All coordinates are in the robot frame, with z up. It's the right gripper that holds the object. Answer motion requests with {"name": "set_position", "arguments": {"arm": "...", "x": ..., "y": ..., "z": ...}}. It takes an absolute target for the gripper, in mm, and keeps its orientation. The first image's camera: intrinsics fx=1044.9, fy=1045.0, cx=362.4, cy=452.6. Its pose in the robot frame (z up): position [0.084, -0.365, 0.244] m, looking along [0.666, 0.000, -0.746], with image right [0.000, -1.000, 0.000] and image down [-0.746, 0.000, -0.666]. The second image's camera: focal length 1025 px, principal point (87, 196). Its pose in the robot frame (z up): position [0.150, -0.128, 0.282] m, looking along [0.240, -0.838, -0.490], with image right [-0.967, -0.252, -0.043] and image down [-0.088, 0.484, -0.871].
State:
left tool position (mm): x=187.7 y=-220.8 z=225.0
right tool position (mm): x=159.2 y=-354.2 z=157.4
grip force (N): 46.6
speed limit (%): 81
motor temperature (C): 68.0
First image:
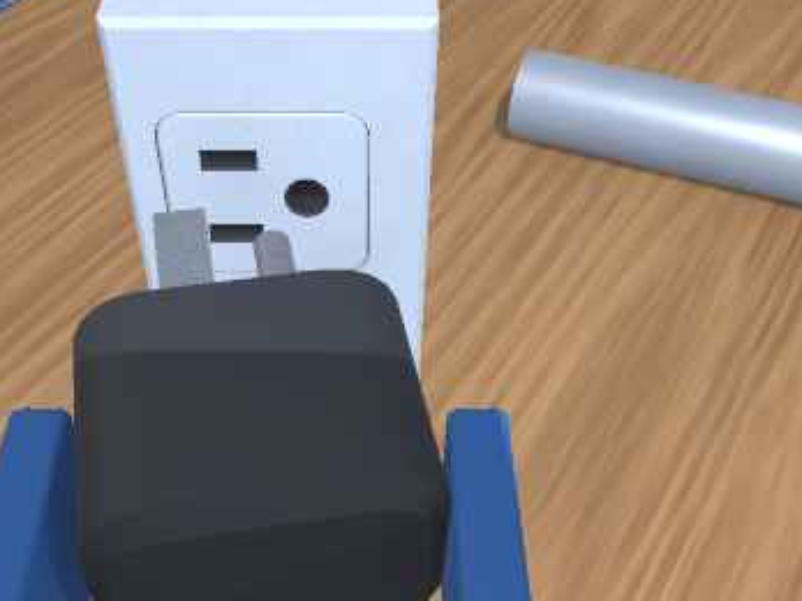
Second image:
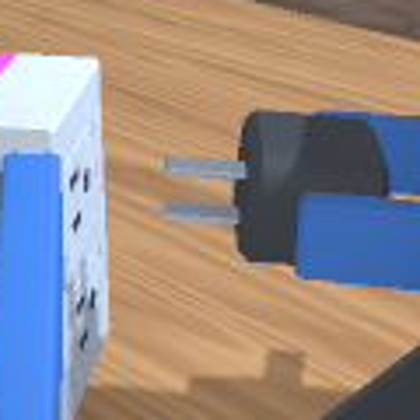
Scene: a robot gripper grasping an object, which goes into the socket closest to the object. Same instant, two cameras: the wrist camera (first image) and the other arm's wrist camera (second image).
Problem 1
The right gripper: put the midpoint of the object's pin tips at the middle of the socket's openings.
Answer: {"name": "set_position", "arguments": {"arm": "right", "x": 182.0, "y": -357.6, "z": 149.1}}
